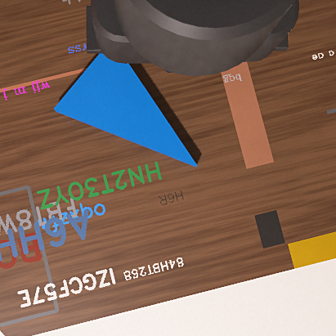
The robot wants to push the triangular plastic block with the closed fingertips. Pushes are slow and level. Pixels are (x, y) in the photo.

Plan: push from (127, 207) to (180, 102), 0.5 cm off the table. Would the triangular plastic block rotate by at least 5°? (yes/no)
yes
